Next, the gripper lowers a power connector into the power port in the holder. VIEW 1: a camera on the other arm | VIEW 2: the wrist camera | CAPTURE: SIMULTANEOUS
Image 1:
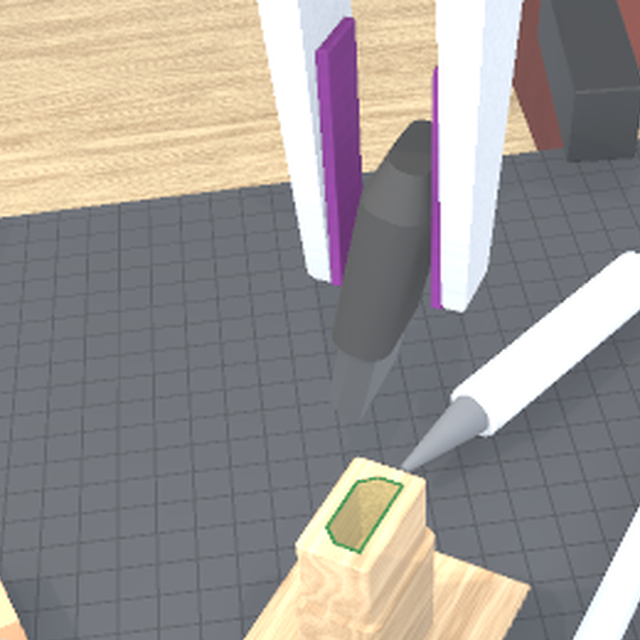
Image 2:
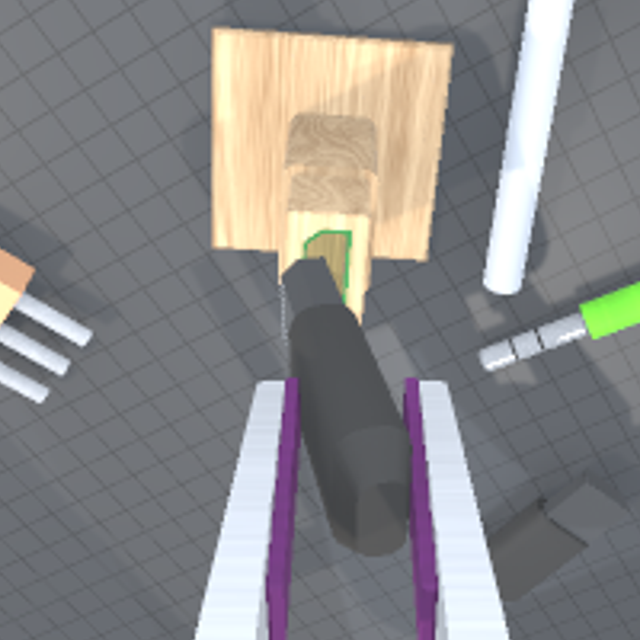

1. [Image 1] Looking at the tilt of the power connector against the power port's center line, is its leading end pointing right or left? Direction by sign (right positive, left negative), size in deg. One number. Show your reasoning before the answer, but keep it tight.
Leading end at (359, 381)
50 mm back along its center line: (413, 170)
If it were straight, that would be at (347, 145)
The difference has a component of 64.9 px right
At about 6.42 px/mm, that's 64.9 / 6.42 = 10.1 mm
Its back end leans asin(10.1 / 50) = 12° that way, so its leading end points left
So: -12

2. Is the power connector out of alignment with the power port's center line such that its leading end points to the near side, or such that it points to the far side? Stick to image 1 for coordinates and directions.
Far side

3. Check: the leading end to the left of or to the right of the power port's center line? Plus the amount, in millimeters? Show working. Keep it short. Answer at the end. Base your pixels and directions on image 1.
Leading end at (359, 381), power port at (361, 511)
Gap along the axis ≈ 26.6 mm
Pushed straight in, it lands at (365, 476)
Its miss has a component of 5.3 px right
Scale that way ≈ 4.85 px/mm
Offset = 5.3 / 4.85 = 1.1 mm
So: Right, 1.1 mm

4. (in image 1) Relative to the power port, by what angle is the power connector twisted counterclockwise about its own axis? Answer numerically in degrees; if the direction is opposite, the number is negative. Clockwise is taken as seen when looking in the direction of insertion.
4

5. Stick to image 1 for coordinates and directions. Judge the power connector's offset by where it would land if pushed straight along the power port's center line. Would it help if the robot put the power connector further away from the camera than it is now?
No
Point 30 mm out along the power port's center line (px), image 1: (355, 404)
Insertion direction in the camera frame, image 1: [0.08, 0.60, 0.79]
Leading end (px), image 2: (302, 303)
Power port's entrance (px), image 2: (324, 273)
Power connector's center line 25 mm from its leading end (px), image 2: (333, 387)
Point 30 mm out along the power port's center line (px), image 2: (320, 357)
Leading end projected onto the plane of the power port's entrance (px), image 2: (308, 234)
